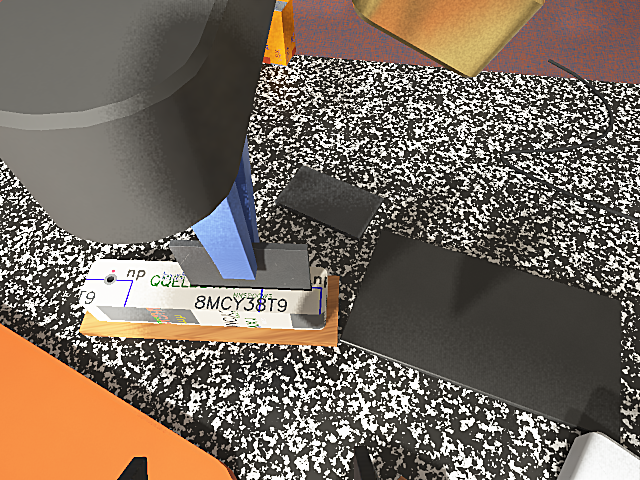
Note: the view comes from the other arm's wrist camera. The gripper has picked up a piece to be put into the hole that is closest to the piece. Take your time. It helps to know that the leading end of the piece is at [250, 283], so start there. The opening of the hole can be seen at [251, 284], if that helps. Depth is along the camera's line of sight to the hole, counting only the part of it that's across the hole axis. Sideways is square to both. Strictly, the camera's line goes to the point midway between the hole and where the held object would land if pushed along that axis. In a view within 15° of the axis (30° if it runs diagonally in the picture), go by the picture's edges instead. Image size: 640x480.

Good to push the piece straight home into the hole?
Yes. It's lined up and straight, so guide it straight in.
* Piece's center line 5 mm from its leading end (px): [249, 279]
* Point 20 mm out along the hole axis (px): [245, 267]
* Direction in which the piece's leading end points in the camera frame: [0.02, 0.56, 0.83]
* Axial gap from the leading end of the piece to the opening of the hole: 1.6 mm
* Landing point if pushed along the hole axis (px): [251, 285]
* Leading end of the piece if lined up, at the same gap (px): [251, 283]
